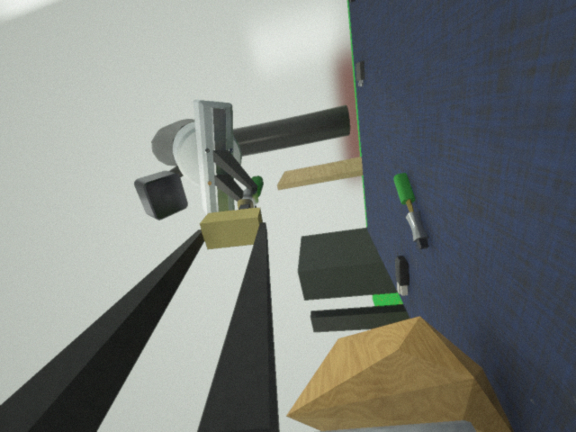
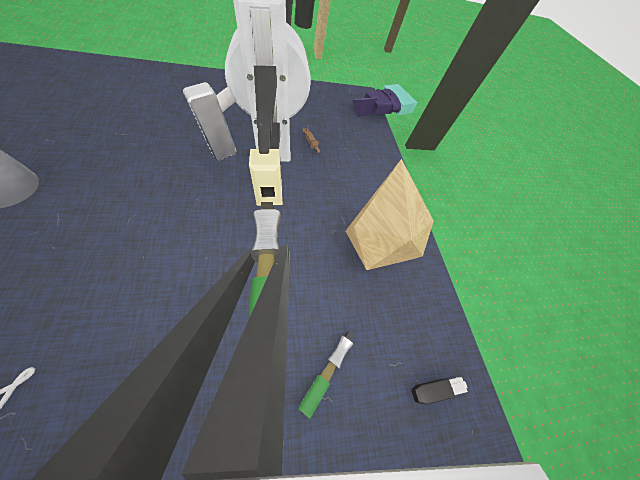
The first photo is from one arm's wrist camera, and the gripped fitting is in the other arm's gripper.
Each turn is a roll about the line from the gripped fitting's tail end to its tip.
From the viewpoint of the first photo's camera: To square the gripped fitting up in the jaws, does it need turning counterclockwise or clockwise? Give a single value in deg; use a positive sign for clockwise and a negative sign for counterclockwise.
+12
